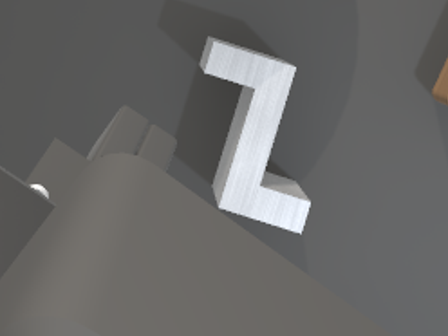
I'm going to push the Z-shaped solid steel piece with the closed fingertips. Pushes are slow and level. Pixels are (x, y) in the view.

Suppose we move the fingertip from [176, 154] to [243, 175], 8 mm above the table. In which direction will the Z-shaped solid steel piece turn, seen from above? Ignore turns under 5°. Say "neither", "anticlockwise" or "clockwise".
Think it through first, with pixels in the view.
In the view, it goes mostly right.
The center of mass is at [252, 129]. Projected to the push's height, it's at [249, 125].
The push's line passes below the center of mass.
Pushing right, below the center of mass, turns it counterclockwise.
Answer: anticlockwise
